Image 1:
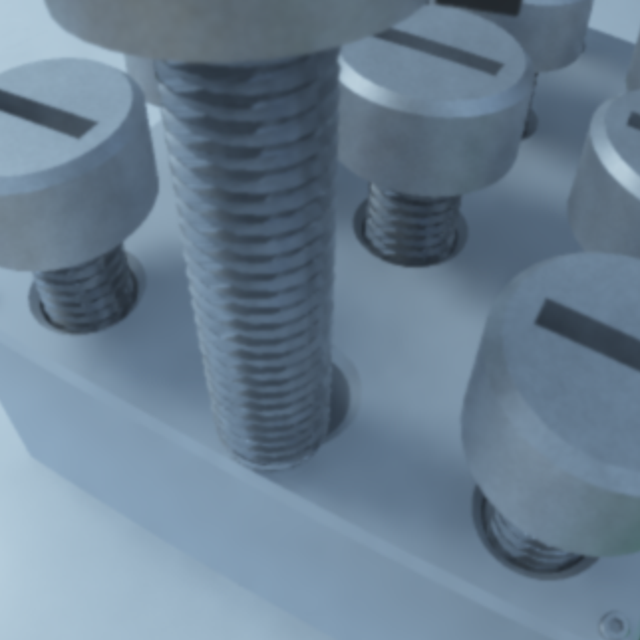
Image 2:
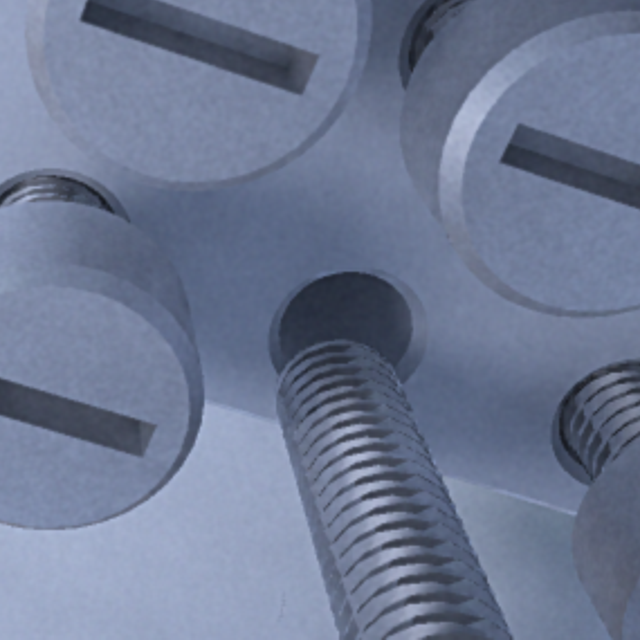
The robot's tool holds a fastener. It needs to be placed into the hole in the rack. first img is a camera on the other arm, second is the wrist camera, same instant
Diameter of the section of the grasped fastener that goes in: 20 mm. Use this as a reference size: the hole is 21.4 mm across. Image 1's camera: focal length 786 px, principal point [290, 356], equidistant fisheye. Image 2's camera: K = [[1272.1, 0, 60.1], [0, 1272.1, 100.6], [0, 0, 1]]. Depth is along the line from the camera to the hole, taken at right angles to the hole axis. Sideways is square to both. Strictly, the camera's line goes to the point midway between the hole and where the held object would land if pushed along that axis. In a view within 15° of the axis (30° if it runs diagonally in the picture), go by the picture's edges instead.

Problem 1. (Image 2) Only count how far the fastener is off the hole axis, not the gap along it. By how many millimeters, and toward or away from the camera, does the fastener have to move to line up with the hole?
7.4 mm toward the camera.

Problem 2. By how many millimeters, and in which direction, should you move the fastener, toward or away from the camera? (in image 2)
7.4 mm toward the camera

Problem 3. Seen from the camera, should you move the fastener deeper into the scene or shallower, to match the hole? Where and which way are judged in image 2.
Shallower

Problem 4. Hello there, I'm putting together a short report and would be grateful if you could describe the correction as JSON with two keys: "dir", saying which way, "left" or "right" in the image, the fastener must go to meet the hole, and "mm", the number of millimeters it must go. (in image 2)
{"dir": "right", "mm": 5.0}

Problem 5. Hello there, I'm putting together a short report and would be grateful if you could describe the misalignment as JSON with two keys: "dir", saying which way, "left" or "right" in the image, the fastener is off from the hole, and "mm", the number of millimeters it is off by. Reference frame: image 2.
{"dir": "left", "mm": 5.0}
